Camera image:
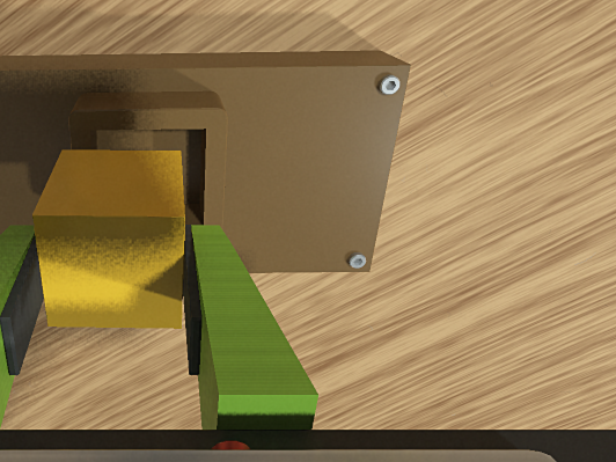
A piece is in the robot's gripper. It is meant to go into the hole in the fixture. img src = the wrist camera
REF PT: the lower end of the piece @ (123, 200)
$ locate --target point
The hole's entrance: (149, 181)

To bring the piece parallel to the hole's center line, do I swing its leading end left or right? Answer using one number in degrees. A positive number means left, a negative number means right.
1
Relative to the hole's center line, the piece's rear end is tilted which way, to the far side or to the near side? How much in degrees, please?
far side, 3°
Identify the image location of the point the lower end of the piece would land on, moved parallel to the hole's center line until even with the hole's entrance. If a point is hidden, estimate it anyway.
(125, 183)
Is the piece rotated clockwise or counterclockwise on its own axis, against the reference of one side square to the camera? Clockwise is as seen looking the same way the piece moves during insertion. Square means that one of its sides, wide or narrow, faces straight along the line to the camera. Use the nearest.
counterclockwise
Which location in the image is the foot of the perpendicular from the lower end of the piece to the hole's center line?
(148, 197)
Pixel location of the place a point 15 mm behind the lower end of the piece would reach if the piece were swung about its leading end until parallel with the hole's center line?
(118, 234)
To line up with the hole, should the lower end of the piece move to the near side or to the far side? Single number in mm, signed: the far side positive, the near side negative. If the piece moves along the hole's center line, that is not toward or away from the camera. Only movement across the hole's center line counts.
-1.3
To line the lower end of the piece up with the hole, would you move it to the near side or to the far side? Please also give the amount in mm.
near side, 1.3 mm
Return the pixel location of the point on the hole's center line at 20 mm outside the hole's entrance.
(148, 221)
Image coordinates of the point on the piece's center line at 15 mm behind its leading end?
(117, 237)
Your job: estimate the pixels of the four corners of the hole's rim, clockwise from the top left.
(90, 130), (206, 128), (203, 227), (97, 228)
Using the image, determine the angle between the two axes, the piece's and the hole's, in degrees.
3°
